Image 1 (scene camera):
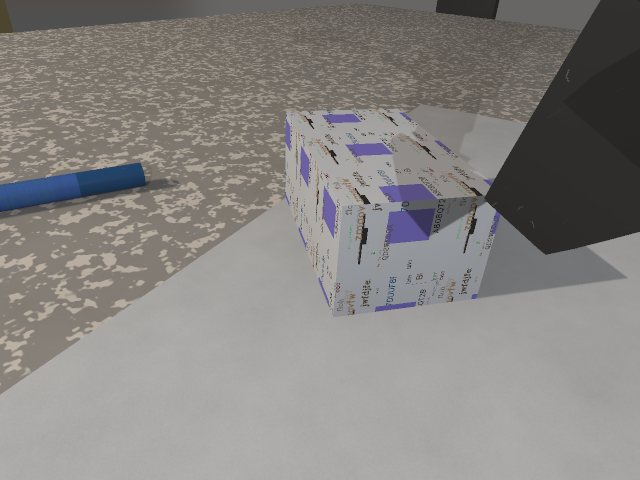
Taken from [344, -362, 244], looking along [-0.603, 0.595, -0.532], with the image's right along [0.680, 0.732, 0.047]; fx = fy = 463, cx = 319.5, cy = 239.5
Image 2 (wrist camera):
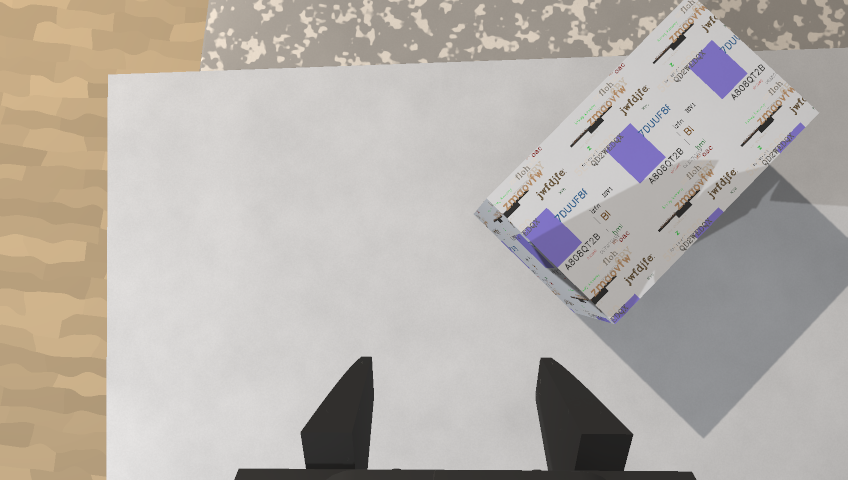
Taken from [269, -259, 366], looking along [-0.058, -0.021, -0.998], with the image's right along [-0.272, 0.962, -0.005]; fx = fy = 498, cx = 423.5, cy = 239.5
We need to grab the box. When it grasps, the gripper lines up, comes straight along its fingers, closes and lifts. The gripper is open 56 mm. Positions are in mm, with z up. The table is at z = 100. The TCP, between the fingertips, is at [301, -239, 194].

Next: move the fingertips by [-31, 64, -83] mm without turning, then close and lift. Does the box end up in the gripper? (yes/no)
no

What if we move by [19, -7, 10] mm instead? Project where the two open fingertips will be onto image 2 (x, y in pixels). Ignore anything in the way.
[330, 433] and [506, 434]

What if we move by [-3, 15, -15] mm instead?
[417, 371] and [568, 372]

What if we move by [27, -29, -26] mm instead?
[289, 408] and [432, 409]

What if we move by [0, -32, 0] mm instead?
[283, 350] and [447, 351]
